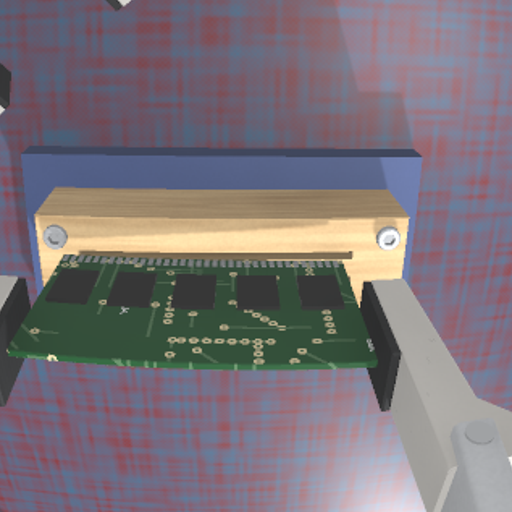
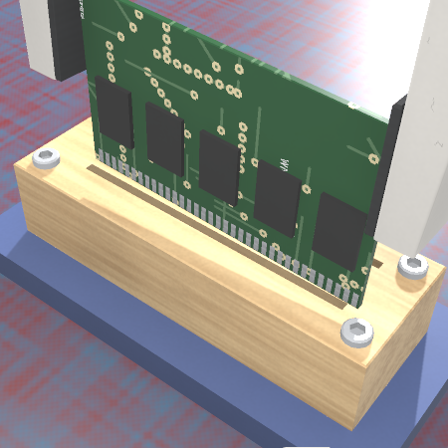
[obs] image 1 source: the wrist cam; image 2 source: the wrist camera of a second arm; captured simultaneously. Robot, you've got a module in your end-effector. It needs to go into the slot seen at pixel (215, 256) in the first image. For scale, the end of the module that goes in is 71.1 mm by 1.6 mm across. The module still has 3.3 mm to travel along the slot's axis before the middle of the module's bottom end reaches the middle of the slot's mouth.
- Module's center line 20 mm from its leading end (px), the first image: (195, 302)
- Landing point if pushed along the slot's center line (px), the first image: (201, 256)
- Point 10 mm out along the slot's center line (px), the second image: (206, 195)
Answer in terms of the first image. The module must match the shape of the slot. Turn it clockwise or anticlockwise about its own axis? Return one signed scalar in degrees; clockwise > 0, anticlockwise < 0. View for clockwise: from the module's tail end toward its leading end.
0.0
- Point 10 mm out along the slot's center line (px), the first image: (215, 275)
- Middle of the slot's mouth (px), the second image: (206, 230)
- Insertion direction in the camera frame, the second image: [-0.05, 0.72, 0.69]
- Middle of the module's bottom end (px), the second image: (218, 226)
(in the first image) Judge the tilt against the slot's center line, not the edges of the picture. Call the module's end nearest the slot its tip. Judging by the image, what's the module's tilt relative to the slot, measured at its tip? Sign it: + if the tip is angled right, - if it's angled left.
1.8°
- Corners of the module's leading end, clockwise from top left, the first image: (69, 254), (336, 259), (336, 265), (70, 259)
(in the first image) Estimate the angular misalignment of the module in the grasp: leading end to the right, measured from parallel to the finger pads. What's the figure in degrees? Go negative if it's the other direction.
1.8
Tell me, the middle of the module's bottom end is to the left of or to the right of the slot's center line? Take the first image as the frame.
Left
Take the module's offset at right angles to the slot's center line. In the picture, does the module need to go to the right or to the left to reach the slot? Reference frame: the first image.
It needs to go to the right.
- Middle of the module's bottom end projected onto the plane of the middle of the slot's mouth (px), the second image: (218, 237)
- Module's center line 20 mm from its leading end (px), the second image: (221, 153)
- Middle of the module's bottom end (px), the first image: (201, 262)
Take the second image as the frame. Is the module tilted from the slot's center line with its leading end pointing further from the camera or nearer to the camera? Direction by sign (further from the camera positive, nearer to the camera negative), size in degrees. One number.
1.4
